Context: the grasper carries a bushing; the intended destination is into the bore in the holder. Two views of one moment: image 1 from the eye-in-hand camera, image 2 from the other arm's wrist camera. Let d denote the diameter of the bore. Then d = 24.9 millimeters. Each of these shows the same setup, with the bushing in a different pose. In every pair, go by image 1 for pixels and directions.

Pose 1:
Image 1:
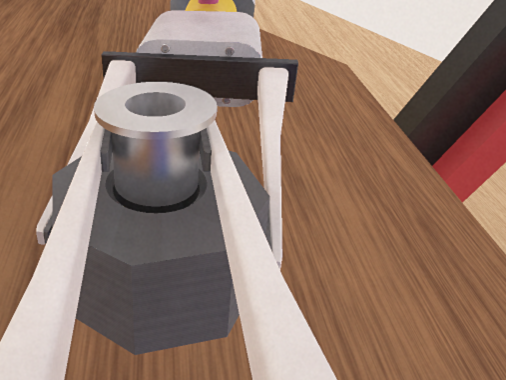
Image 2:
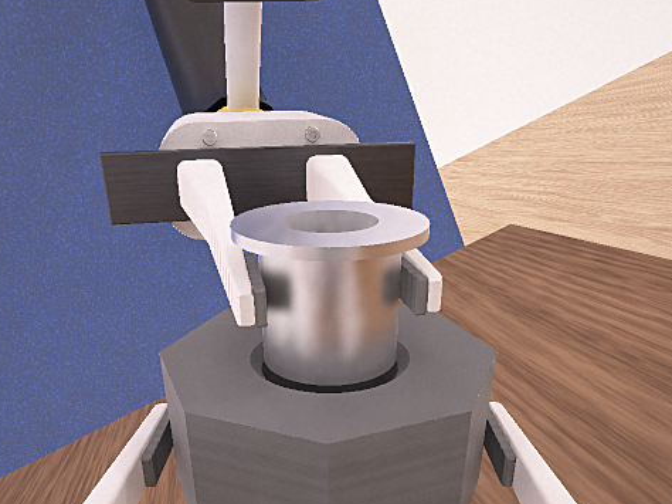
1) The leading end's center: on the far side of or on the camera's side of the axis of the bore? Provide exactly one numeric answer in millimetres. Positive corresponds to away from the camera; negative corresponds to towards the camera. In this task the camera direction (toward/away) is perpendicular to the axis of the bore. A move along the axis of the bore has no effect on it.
0

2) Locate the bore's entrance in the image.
(156, 181)

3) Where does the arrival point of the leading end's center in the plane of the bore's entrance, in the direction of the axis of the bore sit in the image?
(156, 181)

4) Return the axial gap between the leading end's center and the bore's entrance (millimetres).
0 mm

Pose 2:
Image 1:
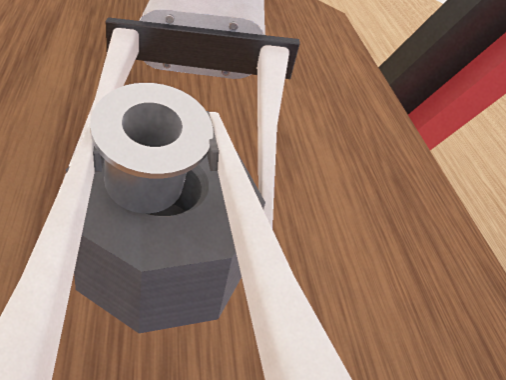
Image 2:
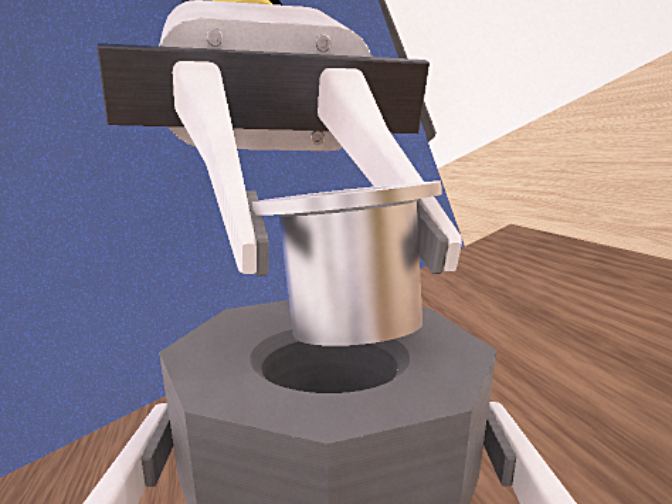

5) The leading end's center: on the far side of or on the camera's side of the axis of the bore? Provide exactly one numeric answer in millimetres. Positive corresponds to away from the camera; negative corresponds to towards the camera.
-3

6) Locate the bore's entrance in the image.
(162, 180)

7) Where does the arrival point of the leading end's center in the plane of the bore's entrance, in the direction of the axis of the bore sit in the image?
(143, 187)

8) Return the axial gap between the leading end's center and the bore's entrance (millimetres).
4 mm

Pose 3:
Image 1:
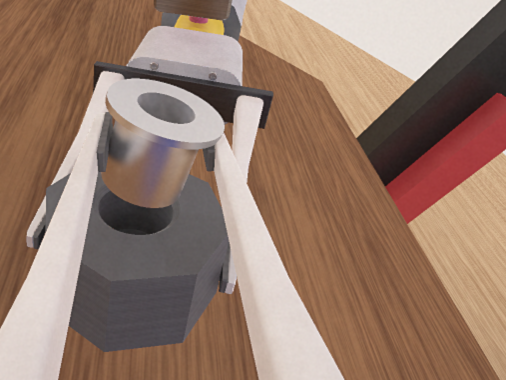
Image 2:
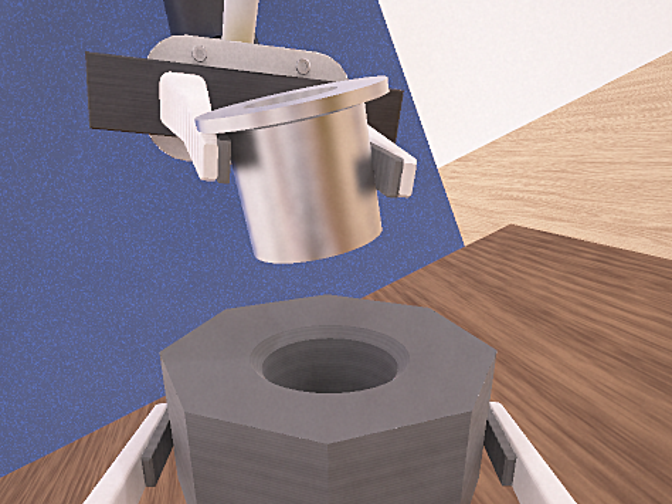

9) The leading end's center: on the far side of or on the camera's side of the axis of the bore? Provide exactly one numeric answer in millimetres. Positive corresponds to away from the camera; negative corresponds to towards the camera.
-11

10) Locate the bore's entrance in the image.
(136, 203)

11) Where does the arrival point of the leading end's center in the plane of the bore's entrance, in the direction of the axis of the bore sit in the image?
(135, 227)

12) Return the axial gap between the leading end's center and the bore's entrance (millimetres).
18 mm
